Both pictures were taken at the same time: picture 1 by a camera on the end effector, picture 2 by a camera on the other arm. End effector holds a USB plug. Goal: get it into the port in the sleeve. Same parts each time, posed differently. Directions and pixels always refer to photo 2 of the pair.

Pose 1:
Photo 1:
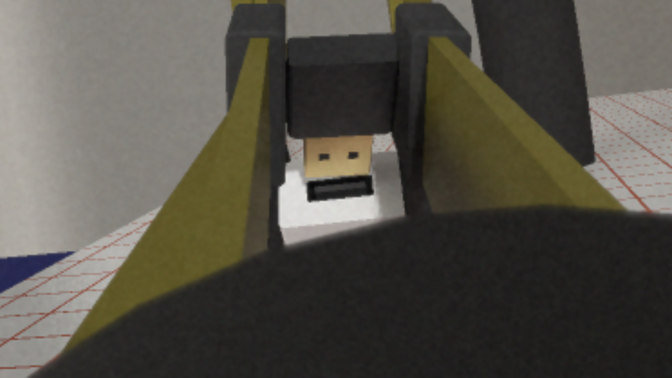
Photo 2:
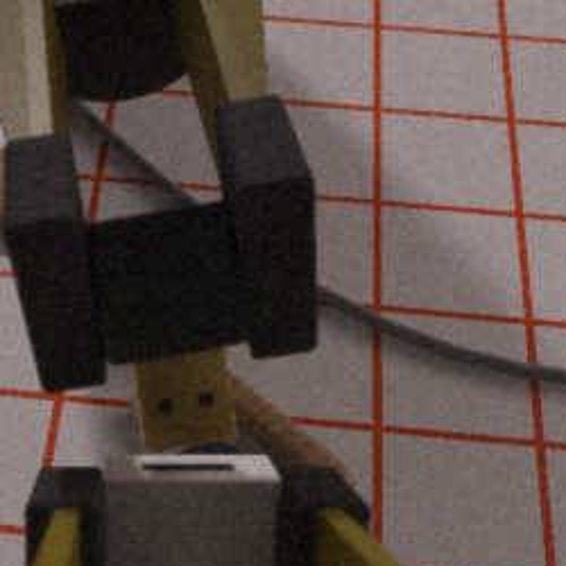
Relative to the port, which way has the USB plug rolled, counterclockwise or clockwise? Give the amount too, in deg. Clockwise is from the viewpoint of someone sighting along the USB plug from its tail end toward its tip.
Counterclockwise, 4°
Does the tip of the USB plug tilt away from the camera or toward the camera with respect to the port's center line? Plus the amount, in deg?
Away, 1°
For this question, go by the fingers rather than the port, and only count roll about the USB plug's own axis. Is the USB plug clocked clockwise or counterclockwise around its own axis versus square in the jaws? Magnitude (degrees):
Counterclockwise, 4°
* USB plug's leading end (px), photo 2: (189, 442)

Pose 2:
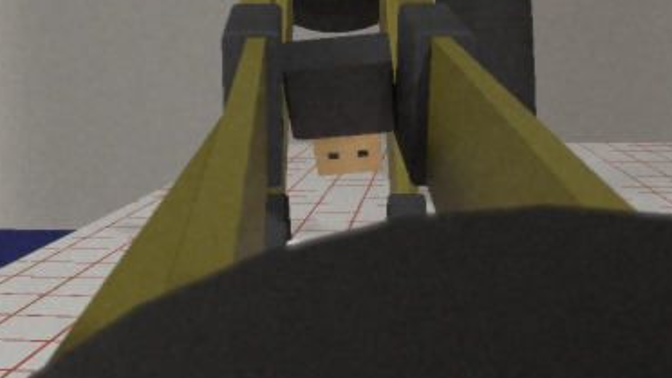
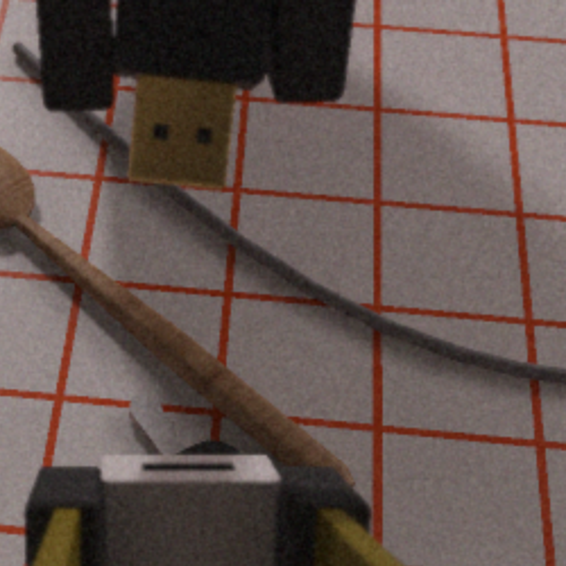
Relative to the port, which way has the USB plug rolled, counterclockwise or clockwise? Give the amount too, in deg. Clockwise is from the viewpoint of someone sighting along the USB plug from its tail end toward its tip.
Counterclockwise, 2°
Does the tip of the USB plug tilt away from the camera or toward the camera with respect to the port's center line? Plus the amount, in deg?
Toward, 2°
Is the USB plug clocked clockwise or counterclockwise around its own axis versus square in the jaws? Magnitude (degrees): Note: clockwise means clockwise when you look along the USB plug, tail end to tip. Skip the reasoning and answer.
0°
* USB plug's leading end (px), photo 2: (176, 184)

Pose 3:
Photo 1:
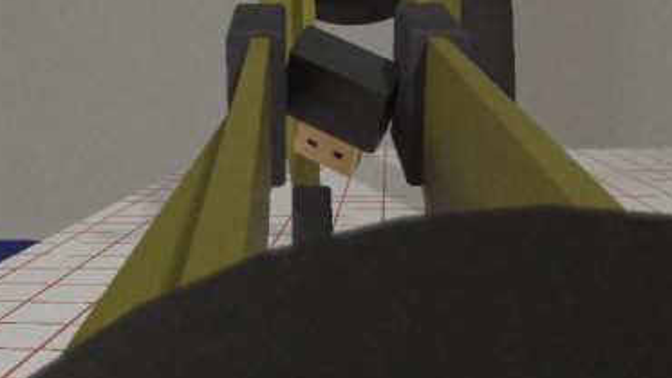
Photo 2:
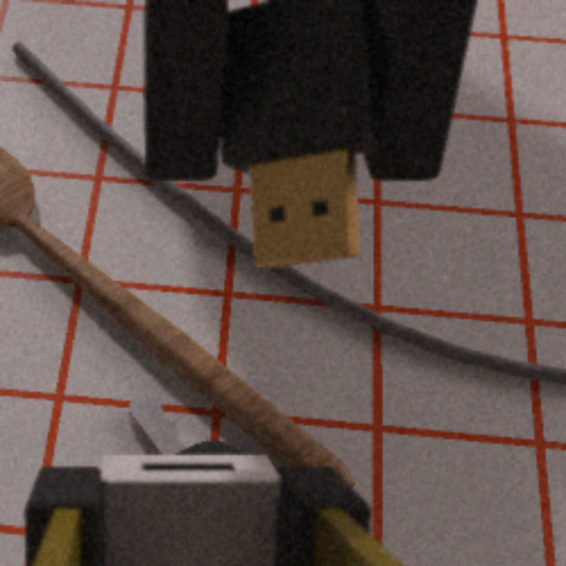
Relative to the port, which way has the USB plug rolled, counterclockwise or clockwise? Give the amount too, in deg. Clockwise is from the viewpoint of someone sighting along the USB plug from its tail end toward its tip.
Clockwise, 28°
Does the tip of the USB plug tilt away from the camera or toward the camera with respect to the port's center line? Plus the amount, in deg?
Toward, 8°
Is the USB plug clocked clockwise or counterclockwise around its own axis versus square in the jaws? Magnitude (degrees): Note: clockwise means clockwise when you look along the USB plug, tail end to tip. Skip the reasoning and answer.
Clockwise, 28°
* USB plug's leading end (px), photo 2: (306, 261)
